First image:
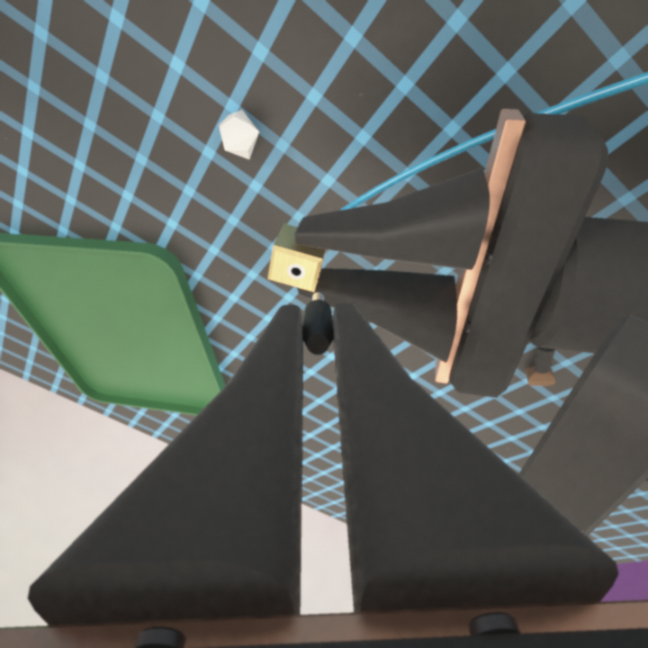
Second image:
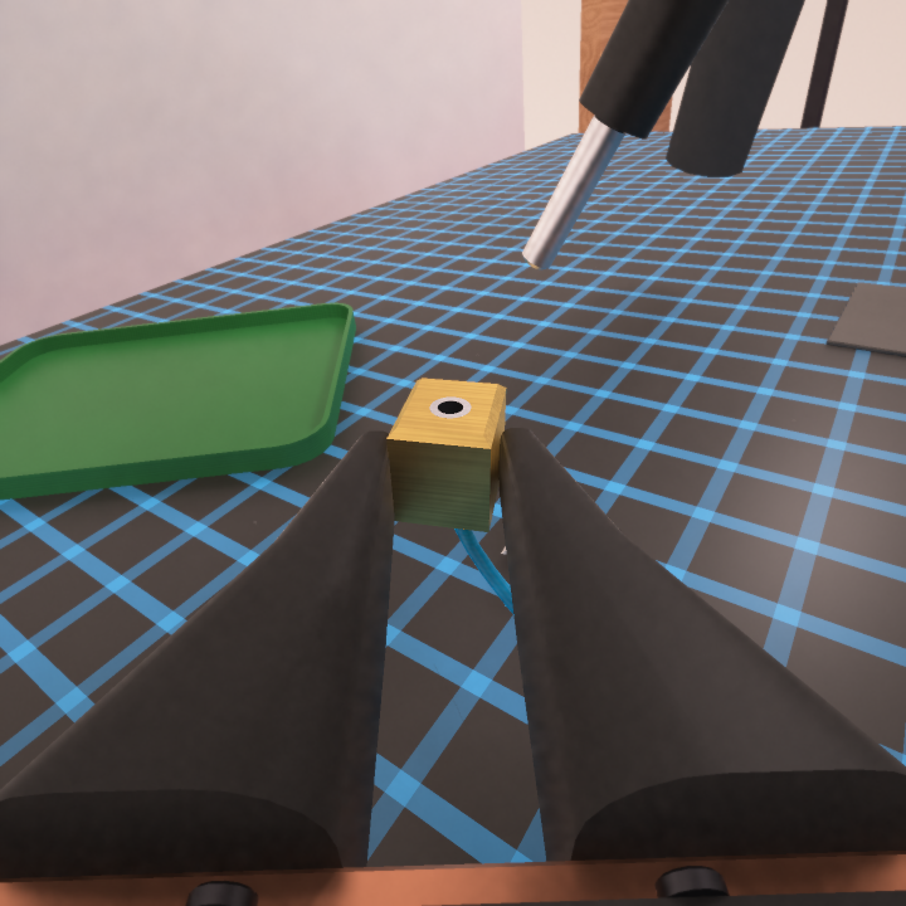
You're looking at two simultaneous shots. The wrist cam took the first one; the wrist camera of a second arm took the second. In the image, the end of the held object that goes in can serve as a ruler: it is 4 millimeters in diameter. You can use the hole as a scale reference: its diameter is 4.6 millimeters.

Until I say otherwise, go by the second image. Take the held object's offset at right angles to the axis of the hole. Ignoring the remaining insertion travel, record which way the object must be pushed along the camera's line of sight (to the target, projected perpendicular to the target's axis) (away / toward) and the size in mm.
Away, 14 mm

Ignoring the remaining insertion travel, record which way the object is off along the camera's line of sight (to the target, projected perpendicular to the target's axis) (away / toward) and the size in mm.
Toward, 14 mm

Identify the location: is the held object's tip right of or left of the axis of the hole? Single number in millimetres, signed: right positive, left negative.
12

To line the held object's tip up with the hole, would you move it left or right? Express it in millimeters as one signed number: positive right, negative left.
-12

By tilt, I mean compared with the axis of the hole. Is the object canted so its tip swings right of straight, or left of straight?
Left

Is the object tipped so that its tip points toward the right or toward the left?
Its tip points toward the left.

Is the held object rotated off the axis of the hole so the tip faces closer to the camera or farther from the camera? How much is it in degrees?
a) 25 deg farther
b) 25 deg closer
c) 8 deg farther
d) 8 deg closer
c

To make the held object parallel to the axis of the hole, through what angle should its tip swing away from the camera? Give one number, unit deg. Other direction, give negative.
-8
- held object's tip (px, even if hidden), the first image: [318, 297]
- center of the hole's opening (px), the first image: [296, 271]
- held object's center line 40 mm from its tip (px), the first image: [317, 337]
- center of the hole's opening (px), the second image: [450, 407]
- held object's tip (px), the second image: [534, 263]
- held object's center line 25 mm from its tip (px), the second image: [652, 46]
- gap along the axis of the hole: 30 mm
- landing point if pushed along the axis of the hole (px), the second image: [522, 453]
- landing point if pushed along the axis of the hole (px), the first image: [331, 252]

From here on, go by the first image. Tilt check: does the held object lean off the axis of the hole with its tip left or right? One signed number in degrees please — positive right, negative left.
-2
